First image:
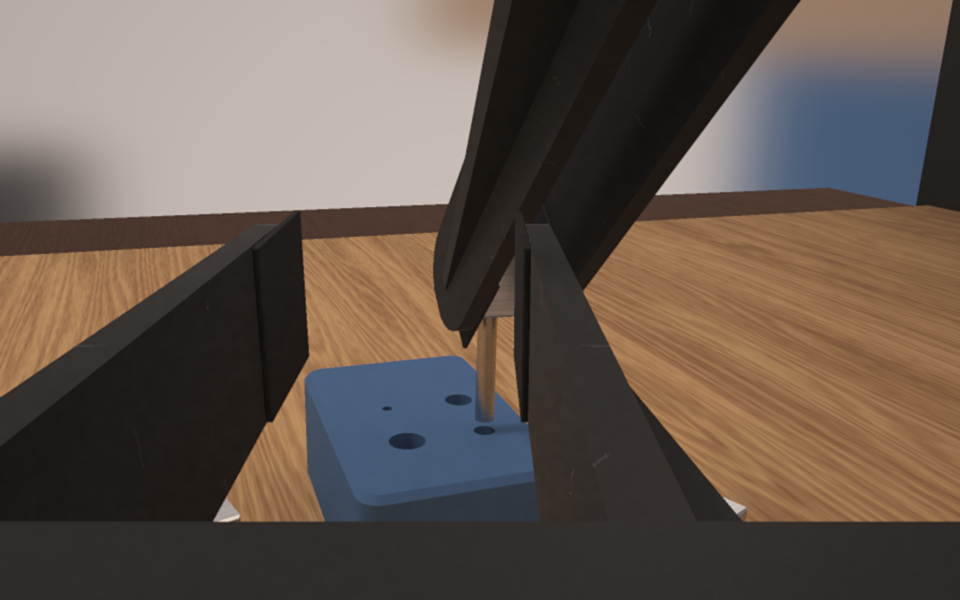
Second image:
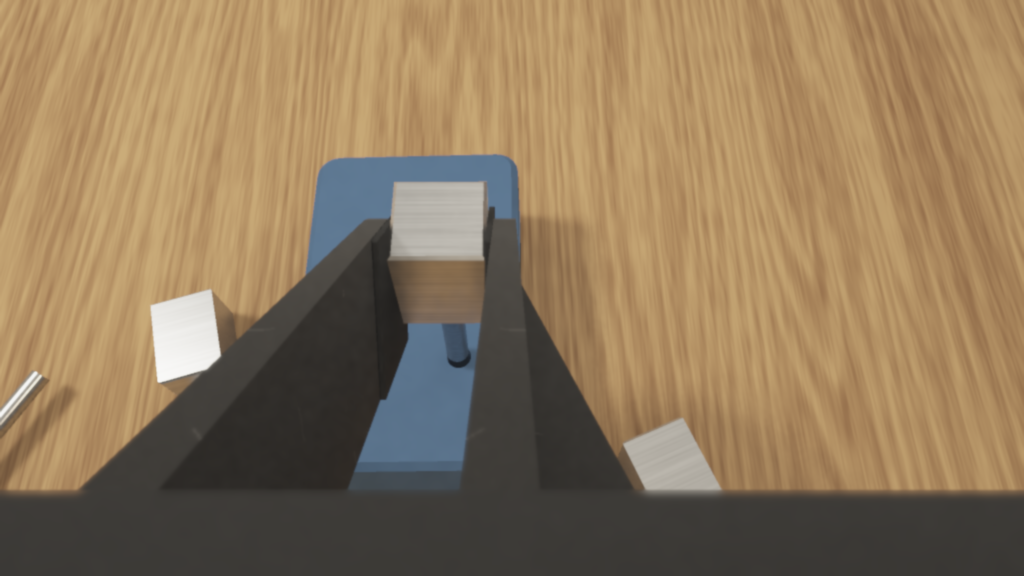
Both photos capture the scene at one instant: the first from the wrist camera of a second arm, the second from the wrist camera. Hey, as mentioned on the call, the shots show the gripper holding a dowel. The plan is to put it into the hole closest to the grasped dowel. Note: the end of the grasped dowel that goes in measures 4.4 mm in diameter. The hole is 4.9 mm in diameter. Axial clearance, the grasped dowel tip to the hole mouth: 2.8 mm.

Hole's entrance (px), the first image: (484, 430)
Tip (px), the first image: (484, 419)
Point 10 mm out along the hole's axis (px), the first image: (485, 390)
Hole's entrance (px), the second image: (459, 356)
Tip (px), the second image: (457, 351)
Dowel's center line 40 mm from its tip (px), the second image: (441, 240)
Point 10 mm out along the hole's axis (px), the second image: (454, 338)
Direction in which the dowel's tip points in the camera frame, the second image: [0.00, 0.50, 0.87]
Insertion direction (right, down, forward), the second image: [0.03, 0.43, 0.90]
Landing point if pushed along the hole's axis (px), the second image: (458, 356)
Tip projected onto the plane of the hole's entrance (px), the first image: (484, 430)

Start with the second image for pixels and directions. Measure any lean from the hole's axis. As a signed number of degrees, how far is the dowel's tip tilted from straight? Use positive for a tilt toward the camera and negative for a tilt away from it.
+4.0°

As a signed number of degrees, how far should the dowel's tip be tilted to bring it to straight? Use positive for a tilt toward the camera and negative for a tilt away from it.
-4.0°

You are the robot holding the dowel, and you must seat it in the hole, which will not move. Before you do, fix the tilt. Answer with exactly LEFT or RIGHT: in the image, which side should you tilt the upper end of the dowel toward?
LEFT
